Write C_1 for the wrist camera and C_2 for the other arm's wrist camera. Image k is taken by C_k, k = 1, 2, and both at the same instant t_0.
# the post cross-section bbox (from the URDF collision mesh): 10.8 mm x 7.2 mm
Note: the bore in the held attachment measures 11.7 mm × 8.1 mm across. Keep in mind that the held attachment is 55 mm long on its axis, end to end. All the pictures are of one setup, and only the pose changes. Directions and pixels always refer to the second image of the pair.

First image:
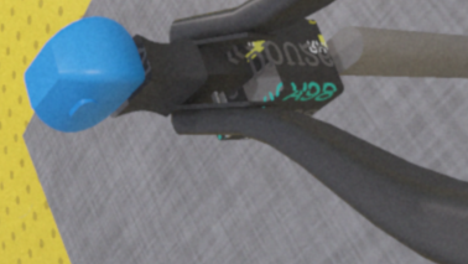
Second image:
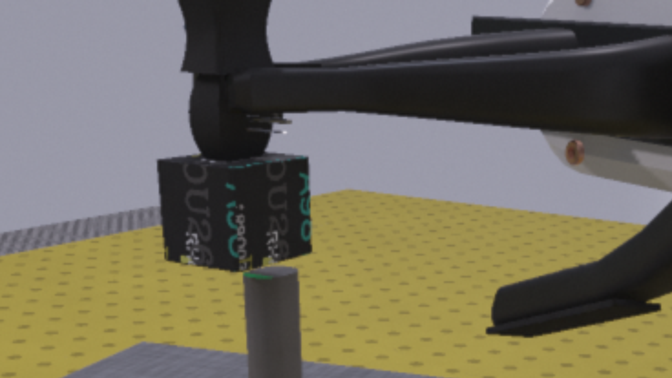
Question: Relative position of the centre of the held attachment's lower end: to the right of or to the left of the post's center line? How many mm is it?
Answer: 5.0 mm left

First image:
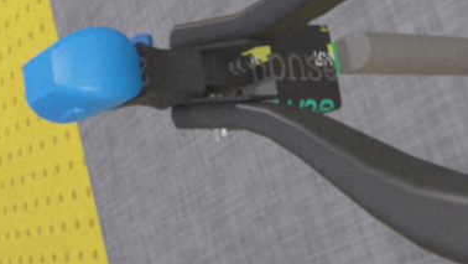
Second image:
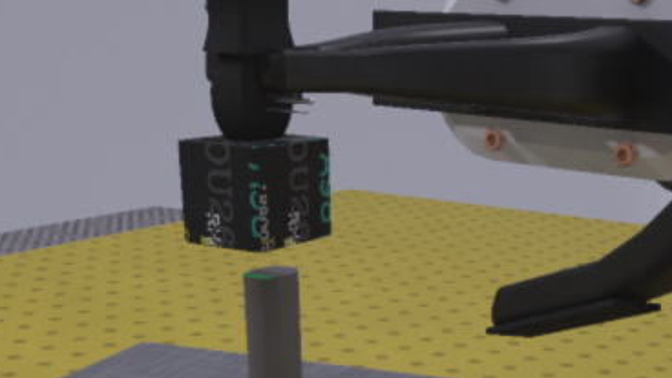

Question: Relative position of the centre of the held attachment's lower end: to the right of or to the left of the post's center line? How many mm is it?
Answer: 1.6 mm left
